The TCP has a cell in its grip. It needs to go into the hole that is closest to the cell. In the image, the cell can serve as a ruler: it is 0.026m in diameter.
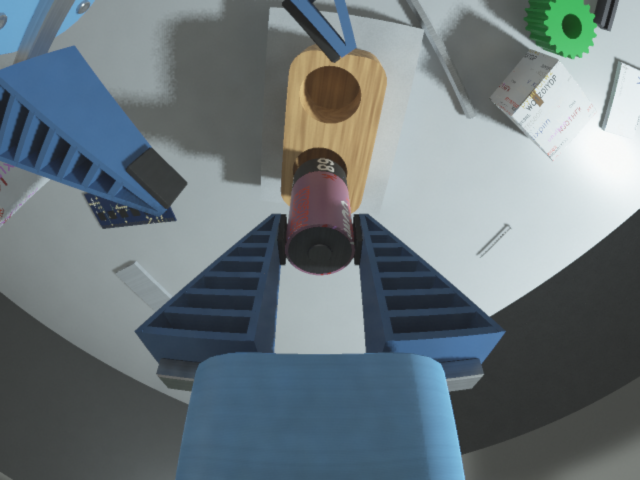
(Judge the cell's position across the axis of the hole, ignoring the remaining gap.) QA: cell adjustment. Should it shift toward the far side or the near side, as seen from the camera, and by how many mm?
Near side, 3.8 mm
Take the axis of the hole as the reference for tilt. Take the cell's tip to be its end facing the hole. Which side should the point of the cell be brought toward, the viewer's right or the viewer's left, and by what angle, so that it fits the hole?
The viewer's right, 5°
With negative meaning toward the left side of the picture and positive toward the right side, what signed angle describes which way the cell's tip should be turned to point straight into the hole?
+5°
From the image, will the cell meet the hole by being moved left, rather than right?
Yes
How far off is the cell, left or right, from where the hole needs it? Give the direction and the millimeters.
0.8 mm right
